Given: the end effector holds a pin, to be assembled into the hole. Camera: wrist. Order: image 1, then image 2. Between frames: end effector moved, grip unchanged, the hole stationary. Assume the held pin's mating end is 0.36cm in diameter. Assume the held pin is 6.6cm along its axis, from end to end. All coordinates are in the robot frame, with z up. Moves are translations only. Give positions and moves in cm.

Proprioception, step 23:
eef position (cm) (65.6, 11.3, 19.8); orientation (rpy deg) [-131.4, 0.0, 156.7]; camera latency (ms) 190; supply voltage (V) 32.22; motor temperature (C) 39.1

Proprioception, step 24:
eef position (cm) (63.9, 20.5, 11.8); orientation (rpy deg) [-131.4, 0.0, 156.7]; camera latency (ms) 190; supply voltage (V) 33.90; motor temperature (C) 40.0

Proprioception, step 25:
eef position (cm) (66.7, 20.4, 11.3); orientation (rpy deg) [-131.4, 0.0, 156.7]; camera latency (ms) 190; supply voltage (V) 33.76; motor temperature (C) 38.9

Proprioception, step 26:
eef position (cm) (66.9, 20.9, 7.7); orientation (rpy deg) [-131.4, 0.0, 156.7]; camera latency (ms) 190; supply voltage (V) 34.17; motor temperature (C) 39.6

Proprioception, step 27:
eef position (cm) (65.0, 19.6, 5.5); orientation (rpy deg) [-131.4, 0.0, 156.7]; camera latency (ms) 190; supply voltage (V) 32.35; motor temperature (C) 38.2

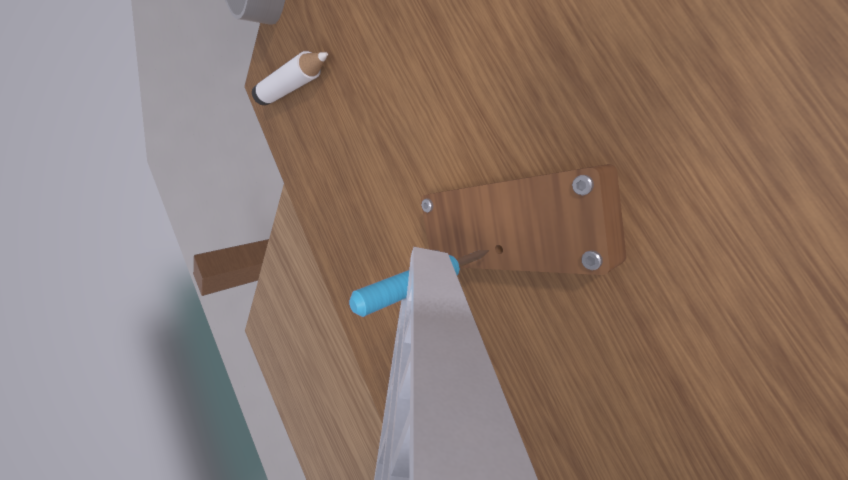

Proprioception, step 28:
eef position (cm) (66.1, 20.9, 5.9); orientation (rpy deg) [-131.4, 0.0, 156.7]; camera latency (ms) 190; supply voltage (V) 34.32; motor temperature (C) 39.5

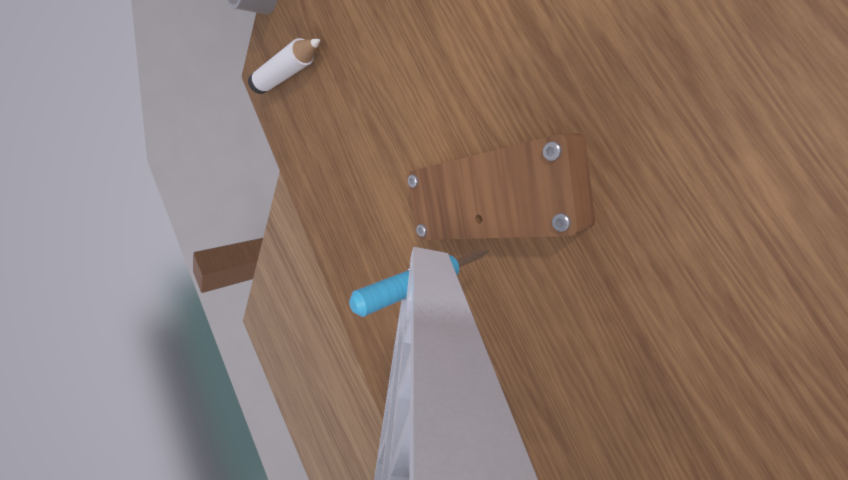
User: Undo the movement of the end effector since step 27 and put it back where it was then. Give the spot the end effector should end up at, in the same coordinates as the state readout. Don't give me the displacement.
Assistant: (65.0, 19.6, 5.5)
